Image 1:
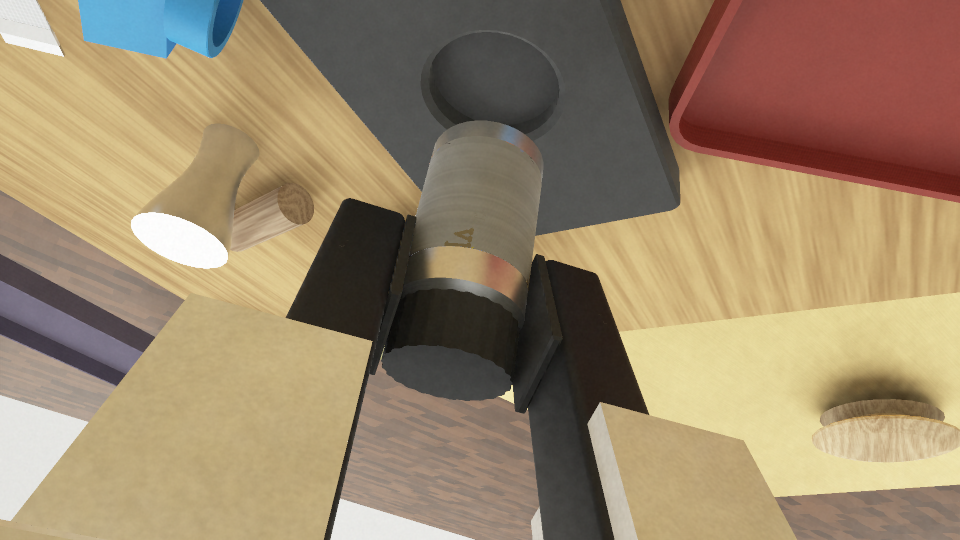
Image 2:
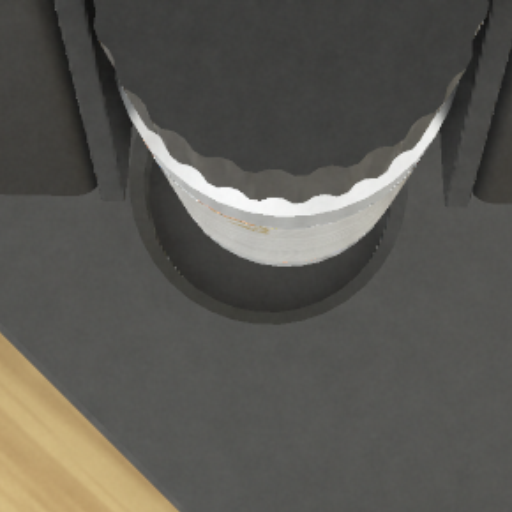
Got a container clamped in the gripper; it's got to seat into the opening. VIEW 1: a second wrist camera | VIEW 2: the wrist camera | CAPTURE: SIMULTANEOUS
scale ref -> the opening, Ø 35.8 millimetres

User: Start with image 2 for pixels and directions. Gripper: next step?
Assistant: It's lined up and straight, so slide it straight in.
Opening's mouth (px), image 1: (492, 94)
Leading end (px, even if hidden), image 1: (489, 156)
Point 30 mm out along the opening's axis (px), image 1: (475, 177)
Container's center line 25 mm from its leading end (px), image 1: (473, 236)
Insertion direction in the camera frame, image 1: [0.15, -0.83, 0.54]
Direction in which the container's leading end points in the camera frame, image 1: [0.15, -0.83, 0.54]
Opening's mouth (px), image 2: (268, 183)
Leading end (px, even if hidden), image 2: (286, 151)
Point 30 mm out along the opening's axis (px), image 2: (265, 138)
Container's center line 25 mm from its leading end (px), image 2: (286, 99)
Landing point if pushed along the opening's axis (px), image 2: (285, 182)
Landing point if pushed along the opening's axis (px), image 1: (500, 97)
